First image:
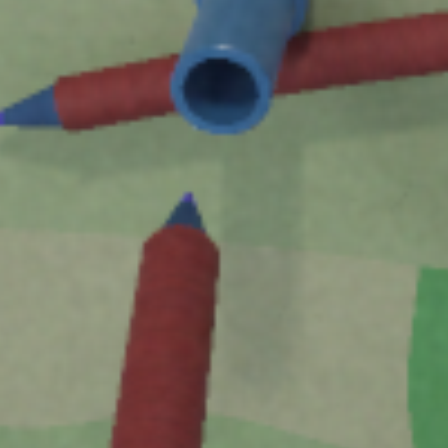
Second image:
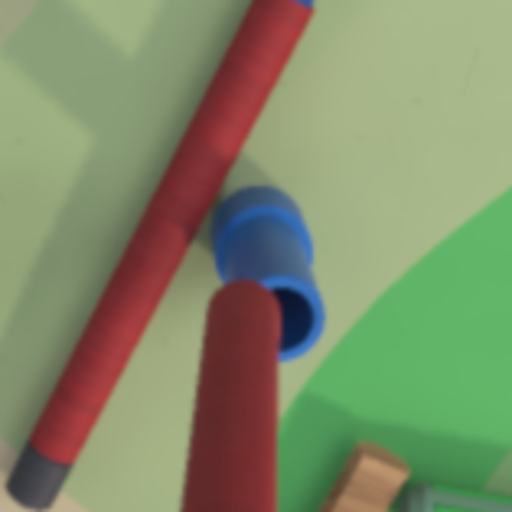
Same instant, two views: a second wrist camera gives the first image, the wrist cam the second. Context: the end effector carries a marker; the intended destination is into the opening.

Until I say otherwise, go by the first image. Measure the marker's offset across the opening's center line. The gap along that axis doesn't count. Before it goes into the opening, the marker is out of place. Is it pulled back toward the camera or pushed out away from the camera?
Pushed out
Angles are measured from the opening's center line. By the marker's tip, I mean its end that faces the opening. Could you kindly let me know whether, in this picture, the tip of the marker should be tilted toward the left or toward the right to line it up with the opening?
The tip should be tilted toward the right.
